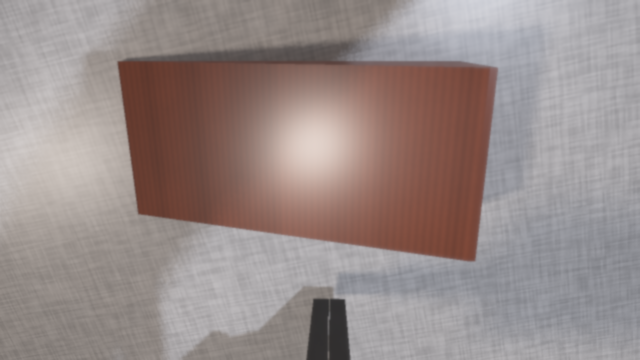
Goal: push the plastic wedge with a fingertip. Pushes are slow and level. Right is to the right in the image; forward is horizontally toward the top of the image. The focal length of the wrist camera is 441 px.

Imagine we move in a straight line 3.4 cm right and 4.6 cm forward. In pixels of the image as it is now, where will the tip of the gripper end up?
[431, 188]

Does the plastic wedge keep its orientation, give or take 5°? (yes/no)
no
